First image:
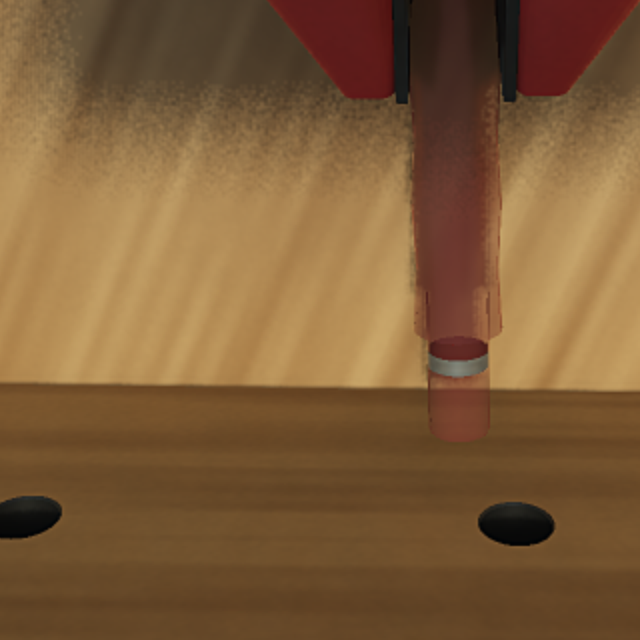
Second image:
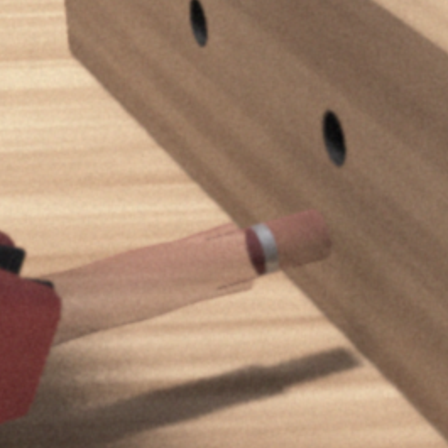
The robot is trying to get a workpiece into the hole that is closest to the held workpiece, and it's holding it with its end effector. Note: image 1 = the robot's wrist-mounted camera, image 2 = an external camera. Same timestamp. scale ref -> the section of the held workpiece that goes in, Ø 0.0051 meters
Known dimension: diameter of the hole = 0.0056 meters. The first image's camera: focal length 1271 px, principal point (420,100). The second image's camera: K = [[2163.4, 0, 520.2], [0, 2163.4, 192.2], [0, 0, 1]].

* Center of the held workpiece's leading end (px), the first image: (459,428)
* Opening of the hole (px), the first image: (516,523)
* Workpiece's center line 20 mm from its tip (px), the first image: (456,198)
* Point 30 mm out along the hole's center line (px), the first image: (528,156)
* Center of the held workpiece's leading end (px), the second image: (320,233)
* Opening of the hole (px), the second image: (334,138)
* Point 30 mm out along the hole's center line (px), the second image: (46,197)
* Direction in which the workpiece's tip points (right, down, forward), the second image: [0.86, -0.25, 0.44]
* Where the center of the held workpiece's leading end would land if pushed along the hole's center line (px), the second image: (354,225)
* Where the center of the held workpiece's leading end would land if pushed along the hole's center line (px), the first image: (458,468)
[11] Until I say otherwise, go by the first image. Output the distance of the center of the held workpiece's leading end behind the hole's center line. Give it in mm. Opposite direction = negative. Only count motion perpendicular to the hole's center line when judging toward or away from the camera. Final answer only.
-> 7.7
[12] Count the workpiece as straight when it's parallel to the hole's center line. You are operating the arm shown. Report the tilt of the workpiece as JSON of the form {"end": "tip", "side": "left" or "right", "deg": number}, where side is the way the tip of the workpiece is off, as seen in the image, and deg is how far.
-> {"end": "tip", "side": "right", "deg": 2}
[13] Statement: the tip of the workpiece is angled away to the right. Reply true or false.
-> true
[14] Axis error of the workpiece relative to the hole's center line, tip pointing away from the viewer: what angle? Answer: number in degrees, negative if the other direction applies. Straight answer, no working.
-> -2
